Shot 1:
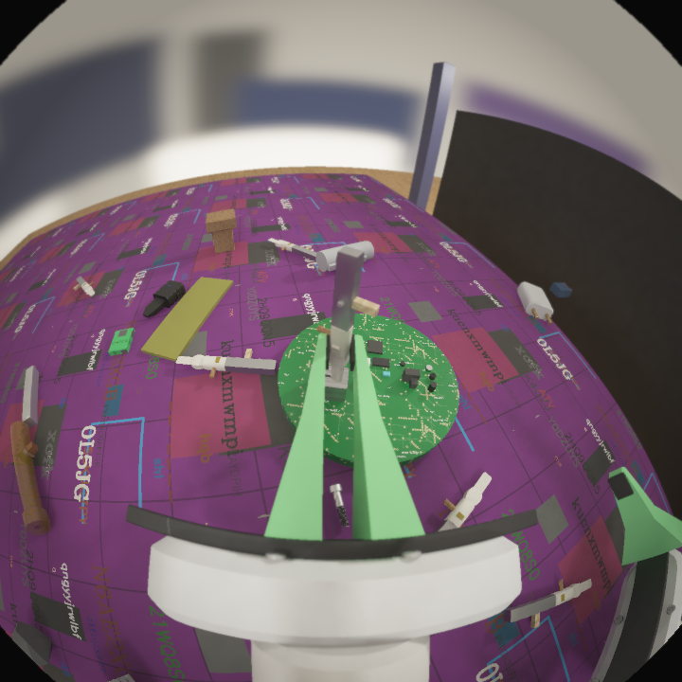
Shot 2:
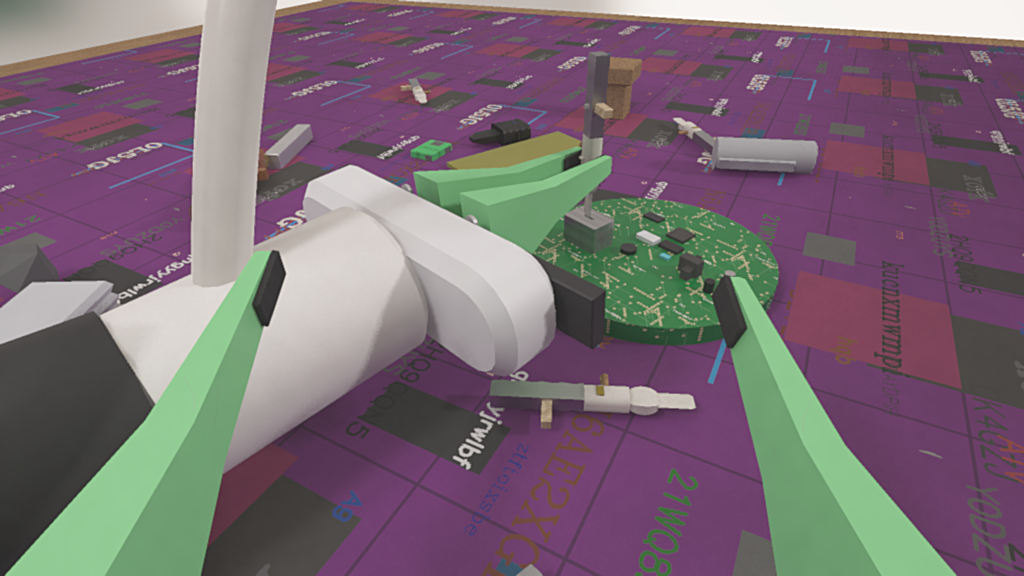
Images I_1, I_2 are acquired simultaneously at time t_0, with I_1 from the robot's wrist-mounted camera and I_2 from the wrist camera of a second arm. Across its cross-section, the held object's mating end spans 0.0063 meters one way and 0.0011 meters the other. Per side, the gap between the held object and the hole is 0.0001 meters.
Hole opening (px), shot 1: [328, 375]
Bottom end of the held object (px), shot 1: [335, 380]
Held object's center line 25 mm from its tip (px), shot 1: [339, 344]
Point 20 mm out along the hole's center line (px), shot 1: [331, 349]
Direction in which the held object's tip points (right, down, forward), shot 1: [-0.09, 0.70, 0.71]
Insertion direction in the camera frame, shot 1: [-0.09, 0.68, 0.73]
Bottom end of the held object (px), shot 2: [586, 215]
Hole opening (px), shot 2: [589, 217]
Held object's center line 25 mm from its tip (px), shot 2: [590, 162]
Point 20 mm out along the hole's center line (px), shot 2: [591, 176]
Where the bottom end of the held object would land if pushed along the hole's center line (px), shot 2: [586, 223]
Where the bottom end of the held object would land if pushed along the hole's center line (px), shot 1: [334, 385]
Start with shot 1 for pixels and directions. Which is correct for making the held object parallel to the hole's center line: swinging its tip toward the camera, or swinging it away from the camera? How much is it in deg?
1 degree away
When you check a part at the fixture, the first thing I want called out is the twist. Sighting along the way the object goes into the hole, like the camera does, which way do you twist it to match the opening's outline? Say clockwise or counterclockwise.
counterclockwise
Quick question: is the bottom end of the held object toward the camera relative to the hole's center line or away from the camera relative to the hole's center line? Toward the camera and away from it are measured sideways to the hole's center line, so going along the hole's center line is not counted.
Toward
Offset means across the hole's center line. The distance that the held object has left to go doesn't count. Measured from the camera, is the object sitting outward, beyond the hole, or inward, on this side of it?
Inward
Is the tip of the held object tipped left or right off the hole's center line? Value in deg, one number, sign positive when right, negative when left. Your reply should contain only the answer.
0
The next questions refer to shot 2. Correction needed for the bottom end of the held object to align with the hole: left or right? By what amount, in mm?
1 mm right
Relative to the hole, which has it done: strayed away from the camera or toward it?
toward
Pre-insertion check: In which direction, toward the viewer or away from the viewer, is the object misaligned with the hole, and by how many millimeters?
Toward the viewer, 7 mm
